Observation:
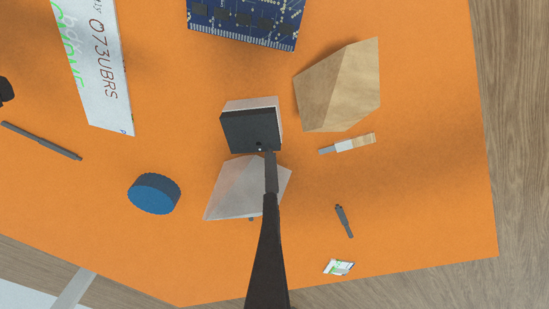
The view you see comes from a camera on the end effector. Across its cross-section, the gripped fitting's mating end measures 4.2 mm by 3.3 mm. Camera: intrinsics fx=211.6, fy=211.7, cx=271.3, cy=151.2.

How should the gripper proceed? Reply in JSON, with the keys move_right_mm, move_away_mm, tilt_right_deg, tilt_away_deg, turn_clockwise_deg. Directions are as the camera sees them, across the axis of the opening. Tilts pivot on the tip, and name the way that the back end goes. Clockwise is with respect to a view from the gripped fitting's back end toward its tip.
{"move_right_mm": -9.1, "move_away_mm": 2.3, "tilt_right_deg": -7, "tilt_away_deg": -1, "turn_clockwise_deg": -16}
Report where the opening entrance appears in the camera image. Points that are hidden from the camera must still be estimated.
[258, 144]
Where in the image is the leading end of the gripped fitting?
[269, 149]
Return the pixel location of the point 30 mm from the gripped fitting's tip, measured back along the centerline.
[271, 180]
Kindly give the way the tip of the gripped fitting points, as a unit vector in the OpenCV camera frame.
[-0.04, -0.66, 0.75]
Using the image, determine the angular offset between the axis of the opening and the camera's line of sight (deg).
37°
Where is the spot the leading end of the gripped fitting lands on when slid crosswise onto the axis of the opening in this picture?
[257, 149]
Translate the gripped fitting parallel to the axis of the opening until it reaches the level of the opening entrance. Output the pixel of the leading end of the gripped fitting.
[270, 143]
